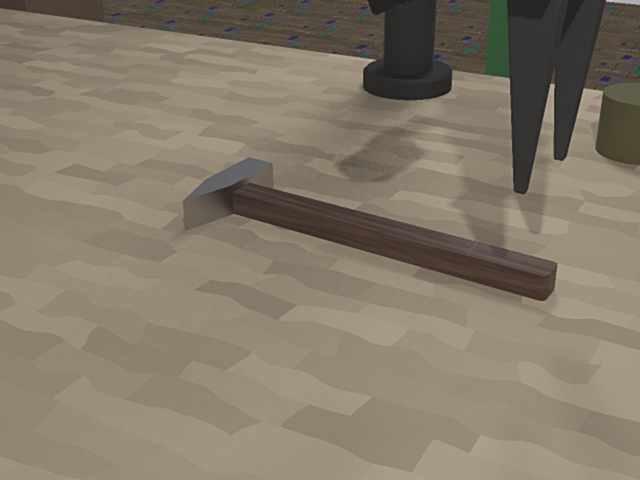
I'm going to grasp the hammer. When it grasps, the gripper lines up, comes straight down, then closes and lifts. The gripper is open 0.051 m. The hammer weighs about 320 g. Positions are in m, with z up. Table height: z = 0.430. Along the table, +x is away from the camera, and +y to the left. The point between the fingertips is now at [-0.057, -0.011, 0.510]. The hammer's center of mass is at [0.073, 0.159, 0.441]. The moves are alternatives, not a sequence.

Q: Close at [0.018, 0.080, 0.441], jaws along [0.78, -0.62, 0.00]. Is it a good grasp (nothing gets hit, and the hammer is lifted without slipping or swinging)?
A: No.

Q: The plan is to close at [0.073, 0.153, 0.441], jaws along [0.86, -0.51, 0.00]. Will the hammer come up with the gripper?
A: Yes.

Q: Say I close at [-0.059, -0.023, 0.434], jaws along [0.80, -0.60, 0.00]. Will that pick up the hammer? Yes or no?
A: No

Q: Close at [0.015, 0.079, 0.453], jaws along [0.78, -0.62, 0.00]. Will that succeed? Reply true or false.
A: false

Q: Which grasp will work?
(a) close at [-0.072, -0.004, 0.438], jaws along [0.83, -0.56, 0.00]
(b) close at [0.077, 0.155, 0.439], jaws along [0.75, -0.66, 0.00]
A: (b)

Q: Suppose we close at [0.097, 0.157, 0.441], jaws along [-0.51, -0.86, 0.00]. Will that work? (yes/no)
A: yes
